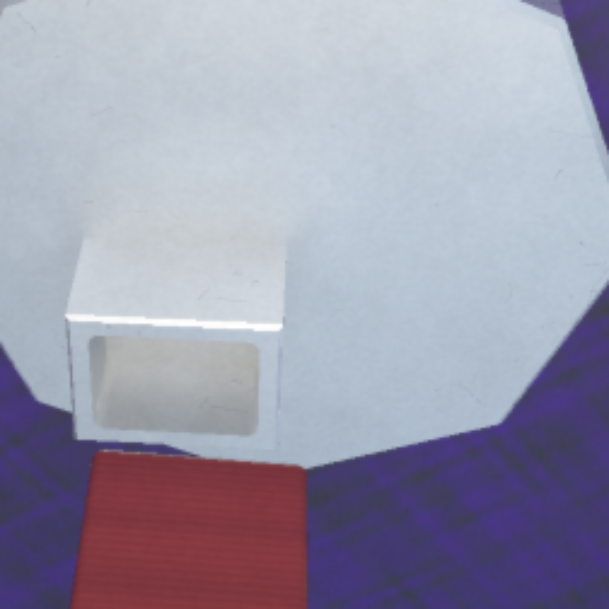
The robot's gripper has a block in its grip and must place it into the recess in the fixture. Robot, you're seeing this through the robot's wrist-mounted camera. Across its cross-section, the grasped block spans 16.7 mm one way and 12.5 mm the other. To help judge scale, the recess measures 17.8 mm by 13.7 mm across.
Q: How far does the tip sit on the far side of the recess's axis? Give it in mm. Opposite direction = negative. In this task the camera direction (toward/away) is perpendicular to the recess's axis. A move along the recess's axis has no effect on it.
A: -18.3
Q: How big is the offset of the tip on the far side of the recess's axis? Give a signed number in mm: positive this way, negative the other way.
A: -18.3
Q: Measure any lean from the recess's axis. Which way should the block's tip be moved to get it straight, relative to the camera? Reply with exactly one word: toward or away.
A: away
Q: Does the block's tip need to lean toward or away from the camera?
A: It needs to lean away from the camera.
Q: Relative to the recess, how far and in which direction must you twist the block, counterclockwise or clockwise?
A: Twist it 4° counterclockwise.
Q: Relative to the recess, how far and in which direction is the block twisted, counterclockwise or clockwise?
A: It's twisted 4° clockwise.
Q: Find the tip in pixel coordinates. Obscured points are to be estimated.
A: [196, 502]
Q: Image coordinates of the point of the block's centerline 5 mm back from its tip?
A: [192, 556]
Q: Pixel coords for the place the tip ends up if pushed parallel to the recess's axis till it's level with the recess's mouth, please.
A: [221, 258]
